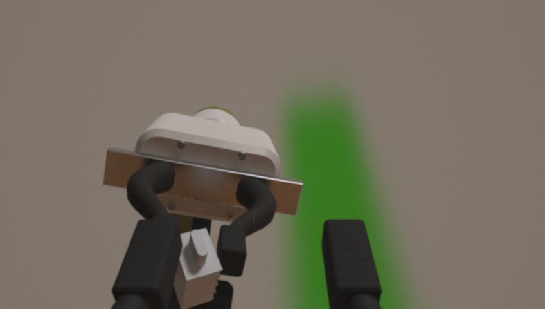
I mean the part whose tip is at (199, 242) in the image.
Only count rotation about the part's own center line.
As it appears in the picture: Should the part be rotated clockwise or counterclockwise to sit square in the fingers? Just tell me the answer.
clockwise
